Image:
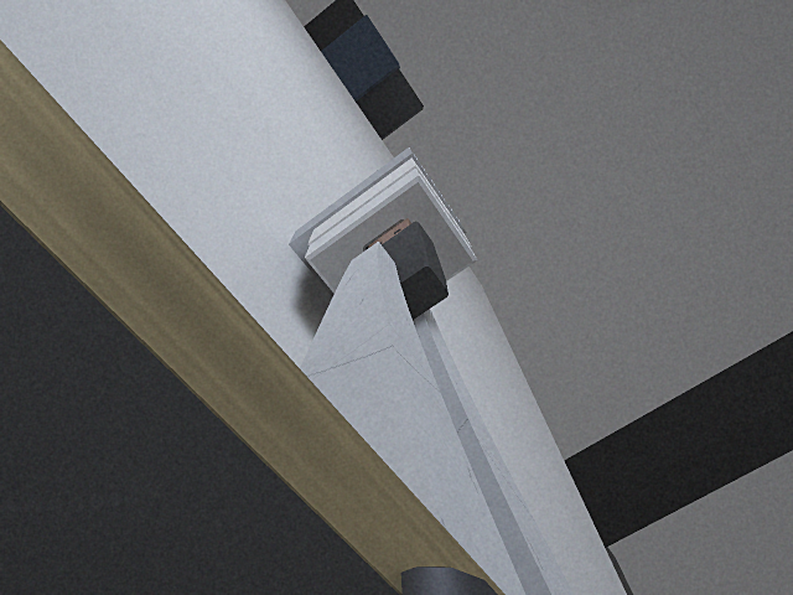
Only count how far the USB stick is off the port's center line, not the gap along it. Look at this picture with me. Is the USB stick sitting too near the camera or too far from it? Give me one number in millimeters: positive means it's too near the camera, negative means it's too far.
+4.0 mm

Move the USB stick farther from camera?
Yes

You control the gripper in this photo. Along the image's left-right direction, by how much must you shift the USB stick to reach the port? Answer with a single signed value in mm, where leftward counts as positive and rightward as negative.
+1.0 mm
